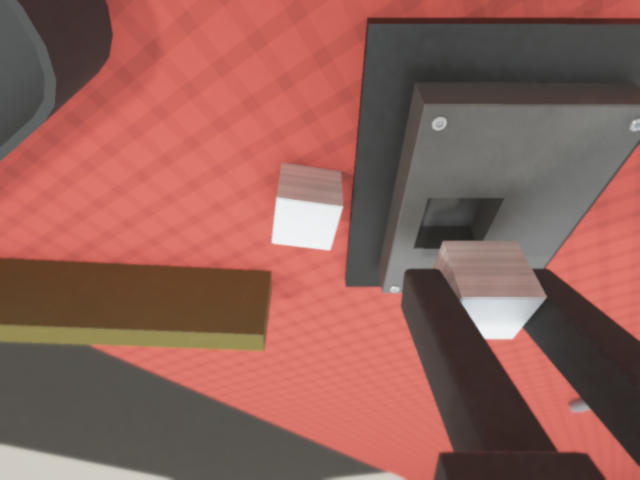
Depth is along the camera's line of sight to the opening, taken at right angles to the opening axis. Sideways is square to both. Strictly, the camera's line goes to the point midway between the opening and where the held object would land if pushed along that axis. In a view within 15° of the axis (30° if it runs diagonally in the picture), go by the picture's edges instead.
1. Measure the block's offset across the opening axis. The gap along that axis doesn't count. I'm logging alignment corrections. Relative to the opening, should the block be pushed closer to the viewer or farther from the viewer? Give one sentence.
It should be pushed closer to the viewer.

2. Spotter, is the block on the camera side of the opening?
No

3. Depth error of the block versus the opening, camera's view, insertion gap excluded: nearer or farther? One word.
farther
